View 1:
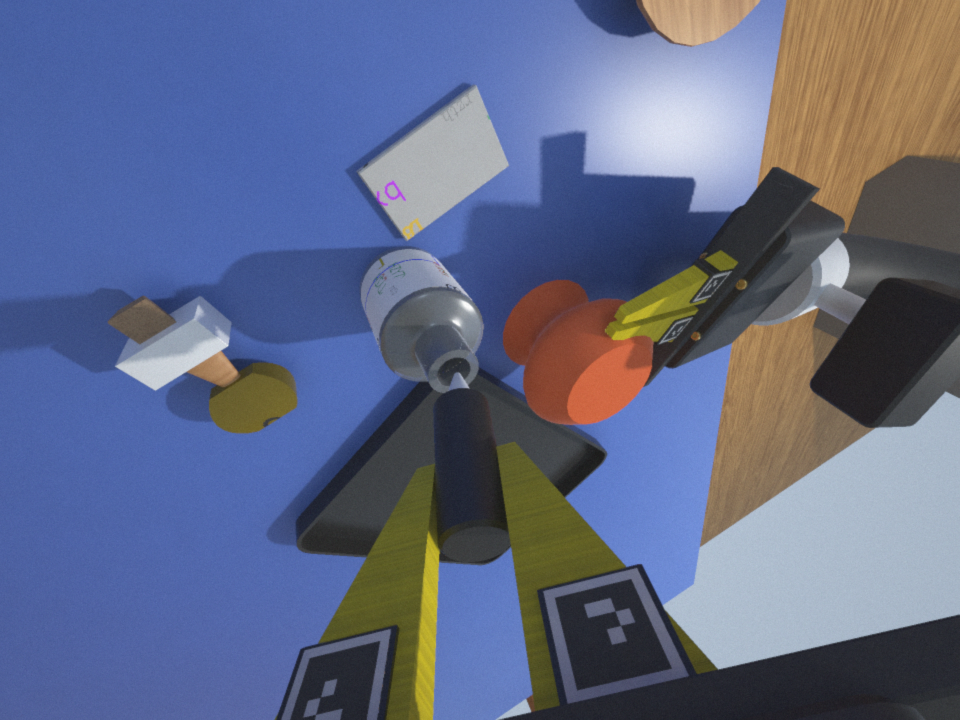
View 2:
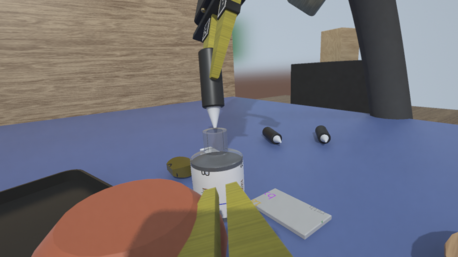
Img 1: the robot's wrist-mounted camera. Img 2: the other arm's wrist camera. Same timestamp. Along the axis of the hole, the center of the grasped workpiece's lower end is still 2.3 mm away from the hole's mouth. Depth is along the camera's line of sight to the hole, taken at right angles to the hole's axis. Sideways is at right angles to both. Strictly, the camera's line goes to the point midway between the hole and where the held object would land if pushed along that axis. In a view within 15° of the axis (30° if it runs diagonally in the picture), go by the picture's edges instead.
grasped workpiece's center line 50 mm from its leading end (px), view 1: [472, 507]
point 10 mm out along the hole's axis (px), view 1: [464, 390]
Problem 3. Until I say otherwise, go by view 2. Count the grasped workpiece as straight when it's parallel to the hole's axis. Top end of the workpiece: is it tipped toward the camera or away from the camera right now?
away
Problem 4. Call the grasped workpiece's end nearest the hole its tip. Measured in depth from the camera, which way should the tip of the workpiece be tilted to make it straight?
Away from the camera
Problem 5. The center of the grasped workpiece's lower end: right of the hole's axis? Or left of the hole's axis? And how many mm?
right, 0.5 mm
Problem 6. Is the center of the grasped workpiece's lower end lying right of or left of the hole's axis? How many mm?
right, 0.5 mm
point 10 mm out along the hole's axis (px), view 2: [213, 117]
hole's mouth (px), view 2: [214, 130]
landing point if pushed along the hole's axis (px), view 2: [215, 130]
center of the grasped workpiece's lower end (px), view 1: [457, 374]
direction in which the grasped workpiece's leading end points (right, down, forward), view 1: [-0.12, -0.60, 0.79]
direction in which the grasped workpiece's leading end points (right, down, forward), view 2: [0.08, 1.00, -0.04]
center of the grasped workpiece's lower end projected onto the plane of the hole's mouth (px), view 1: [454, 370]
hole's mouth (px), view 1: [454, 372]
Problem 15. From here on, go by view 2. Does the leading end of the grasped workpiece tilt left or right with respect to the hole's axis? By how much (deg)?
right, 0.2°
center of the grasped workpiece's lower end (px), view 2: [215, 127]
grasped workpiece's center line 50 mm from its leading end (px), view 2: [210, 62]
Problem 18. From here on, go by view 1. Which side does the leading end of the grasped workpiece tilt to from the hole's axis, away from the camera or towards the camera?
away
